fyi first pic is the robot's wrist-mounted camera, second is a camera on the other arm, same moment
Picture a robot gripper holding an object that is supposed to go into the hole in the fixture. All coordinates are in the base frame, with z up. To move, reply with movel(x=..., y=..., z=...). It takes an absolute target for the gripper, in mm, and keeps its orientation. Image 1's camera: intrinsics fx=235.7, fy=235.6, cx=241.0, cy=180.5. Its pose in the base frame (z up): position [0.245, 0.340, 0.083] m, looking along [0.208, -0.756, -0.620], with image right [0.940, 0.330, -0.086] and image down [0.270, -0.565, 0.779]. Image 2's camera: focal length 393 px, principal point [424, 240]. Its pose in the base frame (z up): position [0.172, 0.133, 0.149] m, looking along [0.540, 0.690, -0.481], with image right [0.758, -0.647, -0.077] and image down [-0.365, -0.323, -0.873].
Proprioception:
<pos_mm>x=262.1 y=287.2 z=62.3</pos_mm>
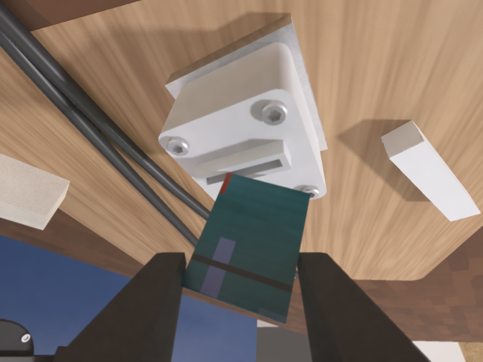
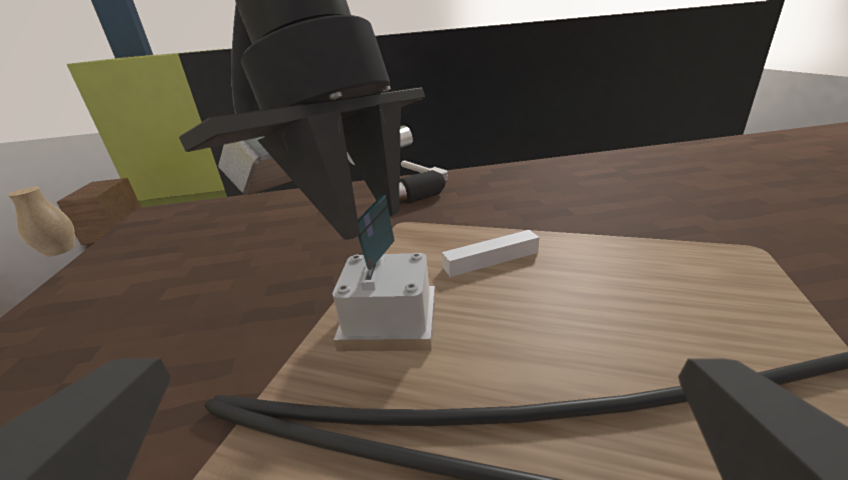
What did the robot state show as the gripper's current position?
x=262.1 y=287.2 z=62.3

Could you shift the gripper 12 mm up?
movel(x=262.1, y=287.2, z=74.3)
